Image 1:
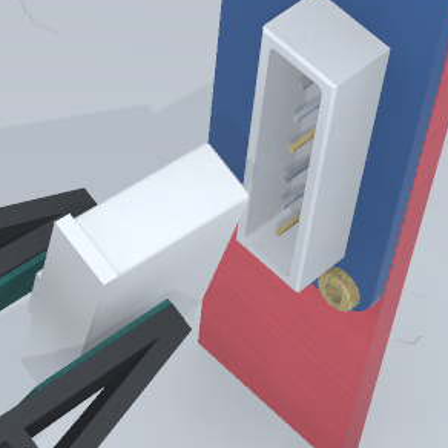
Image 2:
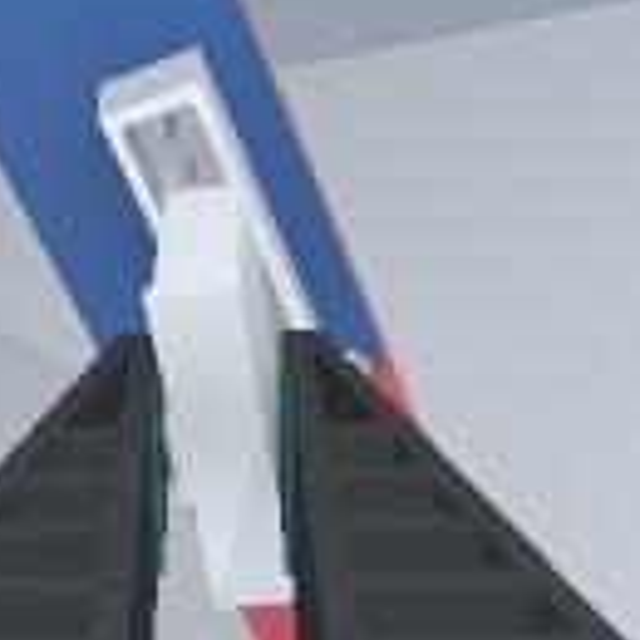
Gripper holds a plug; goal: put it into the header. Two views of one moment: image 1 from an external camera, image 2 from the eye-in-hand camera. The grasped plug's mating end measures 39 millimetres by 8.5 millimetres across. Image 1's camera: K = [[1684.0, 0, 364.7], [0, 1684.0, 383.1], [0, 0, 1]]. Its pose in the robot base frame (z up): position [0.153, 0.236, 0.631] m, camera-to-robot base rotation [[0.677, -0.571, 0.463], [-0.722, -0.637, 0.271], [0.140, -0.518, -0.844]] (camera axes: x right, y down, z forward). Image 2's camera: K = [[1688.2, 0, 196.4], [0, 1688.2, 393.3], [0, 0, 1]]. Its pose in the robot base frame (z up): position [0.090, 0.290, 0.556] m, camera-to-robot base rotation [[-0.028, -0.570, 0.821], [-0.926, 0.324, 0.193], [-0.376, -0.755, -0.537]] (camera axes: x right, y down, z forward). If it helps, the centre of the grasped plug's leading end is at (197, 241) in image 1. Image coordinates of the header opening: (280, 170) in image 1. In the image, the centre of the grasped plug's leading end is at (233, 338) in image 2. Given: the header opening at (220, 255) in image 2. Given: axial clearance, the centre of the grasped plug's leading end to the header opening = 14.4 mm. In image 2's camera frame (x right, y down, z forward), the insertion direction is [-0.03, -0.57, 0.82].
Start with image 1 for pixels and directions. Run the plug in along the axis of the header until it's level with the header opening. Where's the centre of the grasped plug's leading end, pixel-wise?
(278, 182)
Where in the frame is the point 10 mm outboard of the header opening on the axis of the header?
(224, 211)
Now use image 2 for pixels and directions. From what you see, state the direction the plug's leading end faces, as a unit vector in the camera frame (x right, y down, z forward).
[0.05, -0.59, 0.80]
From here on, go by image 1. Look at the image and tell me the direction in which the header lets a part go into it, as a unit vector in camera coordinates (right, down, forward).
[0.68, -0.57, 0.46]
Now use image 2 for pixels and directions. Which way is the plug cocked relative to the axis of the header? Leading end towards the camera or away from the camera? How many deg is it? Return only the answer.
1.4° towards
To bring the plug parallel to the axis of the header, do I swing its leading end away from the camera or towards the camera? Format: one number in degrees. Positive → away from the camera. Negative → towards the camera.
1.4
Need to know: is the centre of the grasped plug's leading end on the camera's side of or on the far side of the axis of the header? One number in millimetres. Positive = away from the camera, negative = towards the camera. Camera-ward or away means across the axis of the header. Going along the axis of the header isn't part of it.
2.4
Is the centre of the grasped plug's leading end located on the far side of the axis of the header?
Yes
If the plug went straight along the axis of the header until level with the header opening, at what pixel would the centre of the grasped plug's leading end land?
(227, 272)
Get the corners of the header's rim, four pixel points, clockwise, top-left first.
(119, 129), (191, 101), (312, 371), (246, 394)
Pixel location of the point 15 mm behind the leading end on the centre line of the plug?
(228, 420)
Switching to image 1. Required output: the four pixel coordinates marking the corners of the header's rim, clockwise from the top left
(270, 45), (322, 89), (288, 279), (244, 240)
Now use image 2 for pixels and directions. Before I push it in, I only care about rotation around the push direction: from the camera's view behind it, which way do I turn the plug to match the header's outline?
Counterclockwise
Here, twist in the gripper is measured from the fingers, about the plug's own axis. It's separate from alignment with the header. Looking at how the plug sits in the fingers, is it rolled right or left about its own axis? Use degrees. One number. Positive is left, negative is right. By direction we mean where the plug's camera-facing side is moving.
9.0
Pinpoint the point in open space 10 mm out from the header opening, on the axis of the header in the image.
(224, 300)
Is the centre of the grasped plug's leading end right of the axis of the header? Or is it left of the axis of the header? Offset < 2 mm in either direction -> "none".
none
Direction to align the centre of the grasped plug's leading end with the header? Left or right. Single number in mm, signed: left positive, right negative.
0.7
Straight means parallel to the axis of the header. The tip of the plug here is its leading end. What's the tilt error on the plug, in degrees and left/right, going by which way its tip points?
4.7° right
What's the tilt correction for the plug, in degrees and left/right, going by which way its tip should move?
4.7° left
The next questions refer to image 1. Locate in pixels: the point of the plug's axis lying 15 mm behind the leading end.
(101, 300)
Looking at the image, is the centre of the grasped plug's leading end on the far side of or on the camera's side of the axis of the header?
Far side
